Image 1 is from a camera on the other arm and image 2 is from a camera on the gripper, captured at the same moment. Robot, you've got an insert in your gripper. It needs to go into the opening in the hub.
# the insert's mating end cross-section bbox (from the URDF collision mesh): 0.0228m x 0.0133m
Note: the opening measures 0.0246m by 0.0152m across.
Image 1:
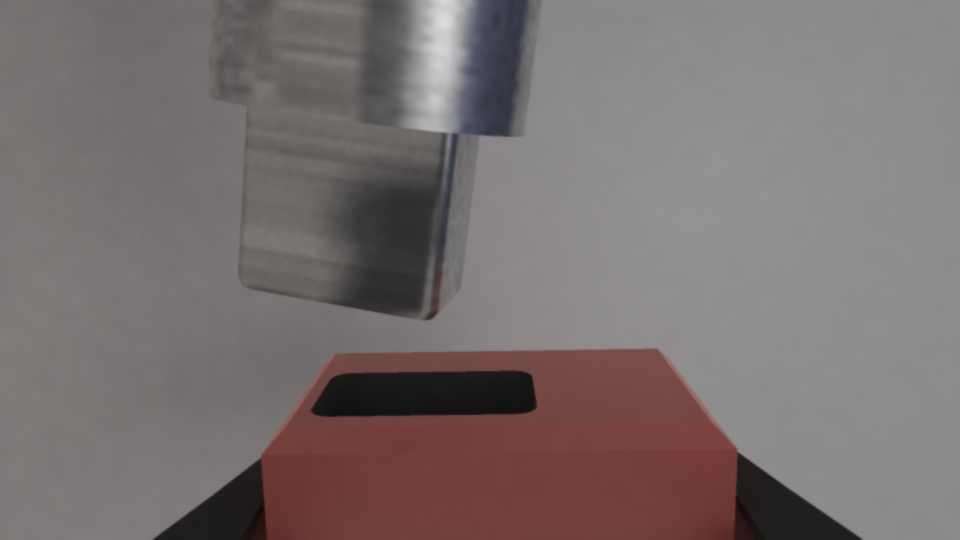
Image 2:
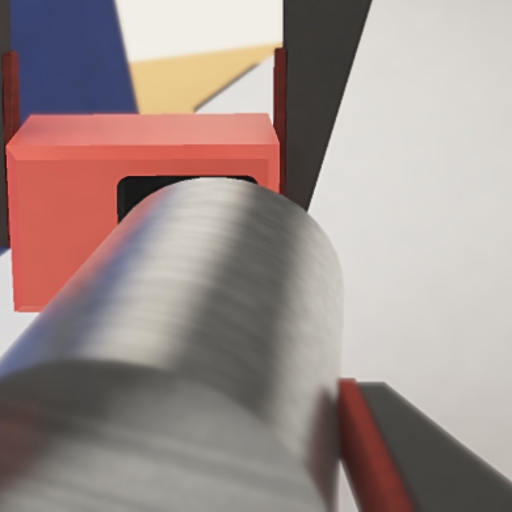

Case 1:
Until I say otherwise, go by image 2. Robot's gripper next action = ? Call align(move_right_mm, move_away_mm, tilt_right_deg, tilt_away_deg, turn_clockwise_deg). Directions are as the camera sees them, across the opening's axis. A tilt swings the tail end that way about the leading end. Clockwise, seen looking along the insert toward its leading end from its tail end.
align(-8.2, -1.1, 8, 3, -11)
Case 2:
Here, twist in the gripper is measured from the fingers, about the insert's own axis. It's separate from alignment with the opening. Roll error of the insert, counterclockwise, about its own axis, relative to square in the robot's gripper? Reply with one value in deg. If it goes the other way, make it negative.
-11
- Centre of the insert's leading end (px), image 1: (352, 290)
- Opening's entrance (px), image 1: (427, 391)
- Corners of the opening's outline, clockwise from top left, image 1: (334, 373), (531, 370), (538, 414), (305, 417)
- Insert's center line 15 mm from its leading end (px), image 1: (364, 158)
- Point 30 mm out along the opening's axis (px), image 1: (418, 127)
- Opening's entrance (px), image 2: (187, 217)
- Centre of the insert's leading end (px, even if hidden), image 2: (238, 242)
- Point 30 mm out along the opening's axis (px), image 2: (186, 276)
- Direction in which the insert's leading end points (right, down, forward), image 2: [0.22, -0.18, 0.96]
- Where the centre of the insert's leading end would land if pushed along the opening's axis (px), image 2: (235, 221)
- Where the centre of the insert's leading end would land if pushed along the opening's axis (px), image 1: (357, 391)
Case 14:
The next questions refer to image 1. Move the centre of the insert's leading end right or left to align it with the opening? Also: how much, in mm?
8.0 mm right
